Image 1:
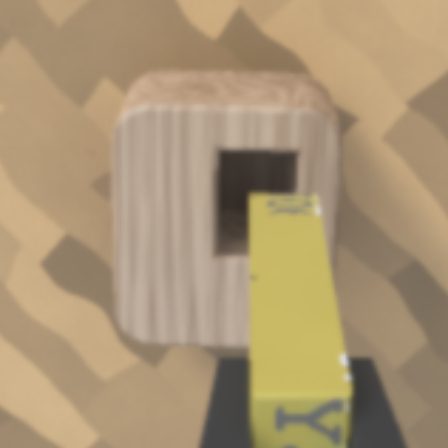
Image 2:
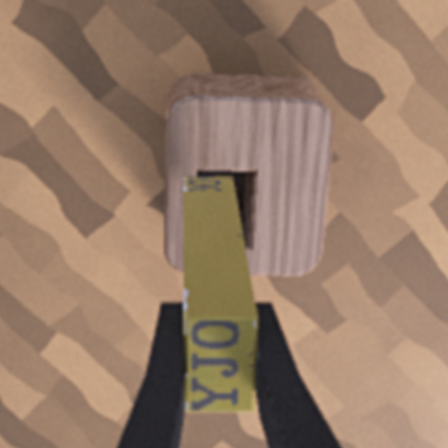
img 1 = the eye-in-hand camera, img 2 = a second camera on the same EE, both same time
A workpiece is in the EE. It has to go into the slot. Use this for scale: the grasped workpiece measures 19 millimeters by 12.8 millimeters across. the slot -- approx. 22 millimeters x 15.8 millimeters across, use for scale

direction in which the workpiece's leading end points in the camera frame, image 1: [0.00, -0.40, 0.91]
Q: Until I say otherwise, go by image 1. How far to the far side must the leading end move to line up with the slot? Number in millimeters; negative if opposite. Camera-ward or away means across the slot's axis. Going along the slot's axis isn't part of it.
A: -4
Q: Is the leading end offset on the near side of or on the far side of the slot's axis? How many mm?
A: 4 mm to the far side
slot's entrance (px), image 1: (256,205)
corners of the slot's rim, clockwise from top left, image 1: (217,150), (298,152), (294,259), (216,257)
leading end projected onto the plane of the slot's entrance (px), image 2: (206,197)
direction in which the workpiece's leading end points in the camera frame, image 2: [0.00, -0.40, 0.91]
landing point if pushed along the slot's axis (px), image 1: (281,223)
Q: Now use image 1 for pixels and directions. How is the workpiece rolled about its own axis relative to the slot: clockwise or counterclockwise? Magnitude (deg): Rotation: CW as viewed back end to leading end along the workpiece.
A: 1° counterclockwise
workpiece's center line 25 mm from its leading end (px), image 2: (210,243)
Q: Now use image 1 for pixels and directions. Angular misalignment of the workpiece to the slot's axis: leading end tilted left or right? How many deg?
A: 0°
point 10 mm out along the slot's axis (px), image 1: (257,221)
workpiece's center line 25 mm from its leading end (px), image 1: (286,287)
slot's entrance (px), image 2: (223,210)
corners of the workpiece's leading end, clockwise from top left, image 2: (185,177), (230,177), (228,242), (185,242)
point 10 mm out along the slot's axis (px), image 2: (225,221)
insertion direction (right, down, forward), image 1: [0.00, -0.40, 0.91]
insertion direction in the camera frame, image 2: [0.00, -0.40, 0.91]
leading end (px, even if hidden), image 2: (207,210)
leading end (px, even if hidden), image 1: (282,241)
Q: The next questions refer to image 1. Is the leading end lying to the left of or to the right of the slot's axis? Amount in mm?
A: 5 mm right
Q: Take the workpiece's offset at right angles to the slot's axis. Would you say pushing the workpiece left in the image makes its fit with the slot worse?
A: No
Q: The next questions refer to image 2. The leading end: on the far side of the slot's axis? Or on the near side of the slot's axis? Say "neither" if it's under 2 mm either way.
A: near side
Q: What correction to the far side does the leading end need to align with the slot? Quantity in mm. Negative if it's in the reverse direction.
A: 4
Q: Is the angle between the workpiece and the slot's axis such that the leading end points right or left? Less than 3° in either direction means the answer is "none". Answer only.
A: none
